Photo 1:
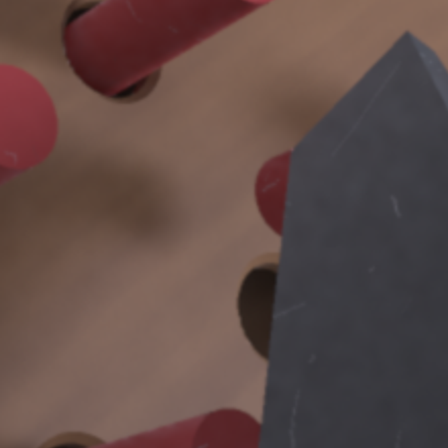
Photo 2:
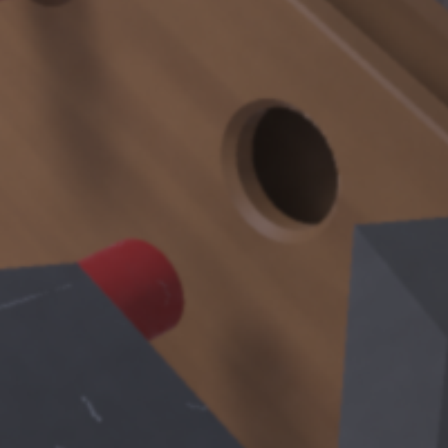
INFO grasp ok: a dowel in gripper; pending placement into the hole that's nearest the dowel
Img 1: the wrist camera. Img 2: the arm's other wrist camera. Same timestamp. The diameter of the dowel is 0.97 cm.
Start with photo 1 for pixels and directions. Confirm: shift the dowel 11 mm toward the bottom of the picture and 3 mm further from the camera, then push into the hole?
Not yet. Swing the dowel's tail end 5 degrees further from the camera, pivoting on its leading end. Then make that move, and push it straight in.
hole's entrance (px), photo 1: [284, 312]
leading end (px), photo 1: [291, 197]
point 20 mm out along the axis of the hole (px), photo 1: [405, 269]
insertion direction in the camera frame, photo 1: [-0.55, 0.37, 0.75]
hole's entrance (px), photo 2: [277, 171]
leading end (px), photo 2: [143, 286]
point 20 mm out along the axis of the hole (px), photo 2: [118, 226]
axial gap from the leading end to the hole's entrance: 11 mm
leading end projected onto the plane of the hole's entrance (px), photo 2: [227, 255]
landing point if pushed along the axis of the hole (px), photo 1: [229, 224]

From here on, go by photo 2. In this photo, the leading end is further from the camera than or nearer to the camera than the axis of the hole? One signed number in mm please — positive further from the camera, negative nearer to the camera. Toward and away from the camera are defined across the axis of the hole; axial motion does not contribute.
10
